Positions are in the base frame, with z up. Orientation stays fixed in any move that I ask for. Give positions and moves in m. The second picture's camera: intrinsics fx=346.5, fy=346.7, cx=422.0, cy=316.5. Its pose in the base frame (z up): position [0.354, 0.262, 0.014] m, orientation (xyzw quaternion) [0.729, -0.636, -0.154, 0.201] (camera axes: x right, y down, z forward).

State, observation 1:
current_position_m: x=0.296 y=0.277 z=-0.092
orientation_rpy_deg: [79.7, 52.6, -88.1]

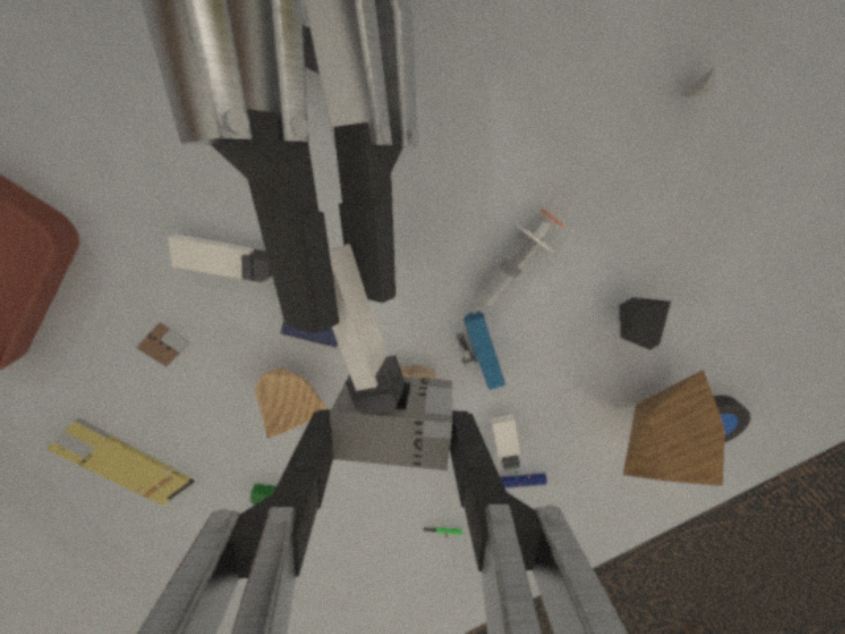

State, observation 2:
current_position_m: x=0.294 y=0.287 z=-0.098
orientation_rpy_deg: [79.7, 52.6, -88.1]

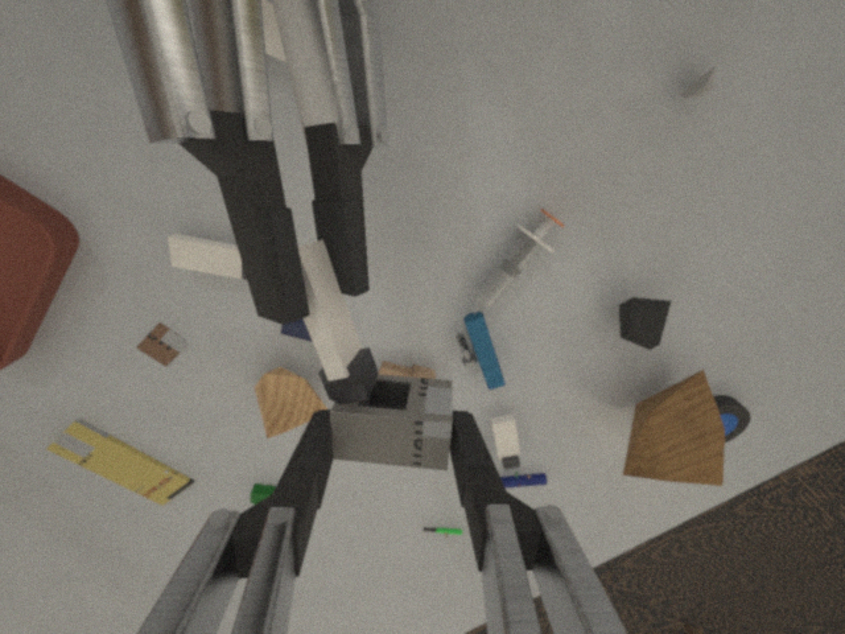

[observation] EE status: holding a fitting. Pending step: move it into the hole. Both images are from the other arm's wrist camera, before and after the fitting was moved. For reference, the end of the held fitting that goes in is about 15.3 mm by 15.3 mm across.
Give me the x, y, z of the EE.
x=0.294 y=0.287 z=-0.098
